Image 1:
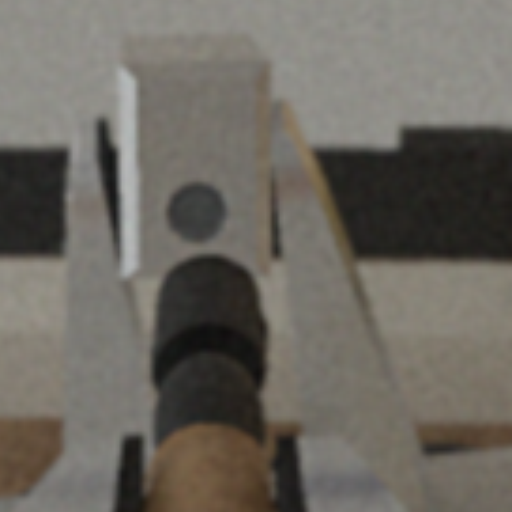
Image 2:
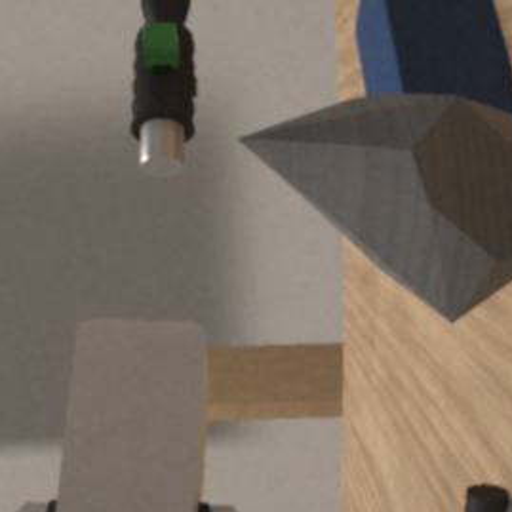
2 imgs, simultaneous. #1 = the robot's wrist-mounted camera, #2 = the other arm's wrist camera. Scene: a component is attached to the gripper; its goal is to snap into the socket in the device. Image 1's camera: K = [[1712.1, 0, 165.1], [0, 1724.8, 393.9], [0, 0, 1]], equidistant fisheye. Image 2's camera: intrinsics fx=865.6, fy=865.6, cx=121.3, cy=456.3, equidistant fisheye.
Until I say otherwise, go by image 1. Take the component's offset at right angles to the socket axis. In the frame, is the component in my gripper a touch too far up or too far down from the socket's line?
down

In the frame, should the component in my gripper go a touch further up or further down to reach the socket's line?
up

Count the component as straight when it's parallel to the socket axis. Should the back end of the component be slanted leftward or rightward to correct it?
It should be slanted rightward.

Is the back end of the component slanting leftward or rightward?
It slants leftward.
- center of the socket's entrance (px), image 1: (197, 212)
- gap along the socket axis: 27 mm
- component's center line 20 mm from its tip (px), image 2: (164, 61)
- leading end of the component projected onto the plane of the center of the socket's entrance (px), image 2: (146, 333)
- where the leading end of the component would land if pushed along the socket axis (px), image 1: (197, 228)

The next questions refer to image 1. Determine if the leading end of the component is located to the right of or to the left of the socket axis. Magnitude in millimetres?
0 mm
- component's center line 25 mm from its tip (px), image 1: (209, 375)

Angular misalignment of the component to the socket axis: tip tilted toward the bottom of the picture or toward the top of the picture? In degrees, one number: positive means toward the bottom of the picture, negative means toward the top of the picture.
-4

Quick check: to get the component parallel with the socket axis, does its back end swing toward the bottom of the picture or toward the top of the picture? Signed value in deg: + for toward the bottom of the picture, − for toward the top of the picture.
-4
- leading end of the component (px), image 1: (208, 284)
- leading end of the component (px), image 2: (161, 166)
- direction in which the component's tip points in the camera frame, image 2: [-0.04, 0.98, -0.20]
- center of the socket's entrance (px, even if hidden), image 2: (148, 338)
